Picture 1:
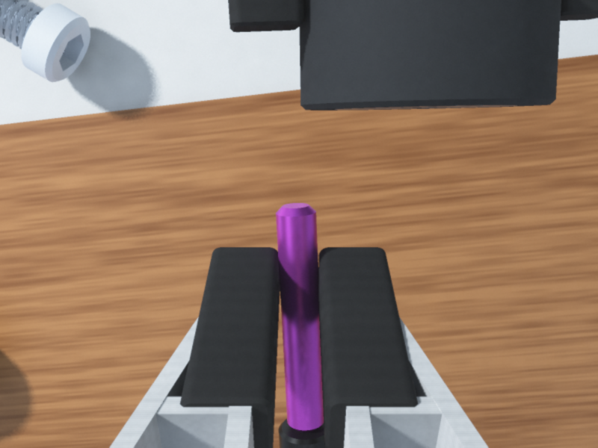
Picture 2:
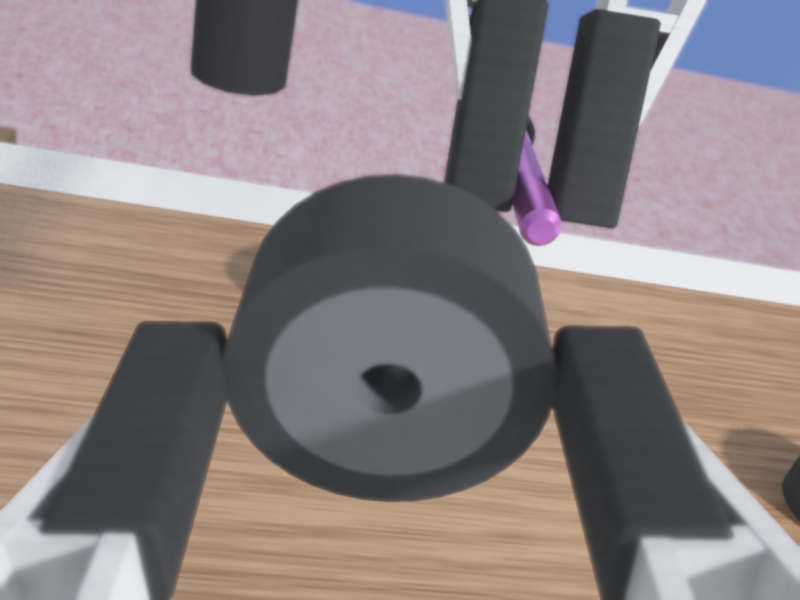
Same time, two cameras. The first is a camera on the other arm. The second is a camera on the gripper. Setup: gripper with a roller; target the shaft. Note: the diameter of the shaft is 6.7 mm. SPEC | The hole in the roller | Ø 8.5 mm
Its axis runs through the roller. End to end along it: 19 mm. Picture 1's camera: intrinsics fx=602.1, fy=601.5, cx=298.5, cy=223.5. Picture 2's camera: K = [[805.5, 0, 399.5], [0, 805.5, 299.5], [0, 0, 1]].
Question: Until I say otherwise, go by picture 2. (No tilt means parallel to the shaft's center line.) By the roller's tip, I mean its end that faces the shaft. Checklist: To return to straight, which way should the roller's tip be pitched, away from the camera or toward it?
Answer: The tip should be pitched 2° away from the camera.

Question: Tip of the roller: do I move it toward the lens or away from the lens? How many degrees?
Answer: Away from the lens, 2°

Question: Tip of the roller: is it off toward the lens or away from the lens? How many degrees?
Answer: Toward the lens, 2°

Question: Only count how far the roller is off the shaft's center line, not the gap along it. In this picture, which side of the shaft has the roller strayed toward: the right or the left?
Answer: It has strayed toward the left.

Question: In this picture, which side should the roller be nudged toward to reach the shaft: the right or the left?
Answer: It should be nudged toward the right.

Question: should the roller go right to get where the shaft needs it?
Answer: yes

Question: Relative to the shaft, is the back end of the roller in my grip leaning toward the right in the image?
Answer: No

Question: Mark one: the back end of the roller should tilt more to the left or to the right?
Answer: right

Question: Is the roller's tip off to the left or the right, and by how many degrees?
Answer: The right, 2°
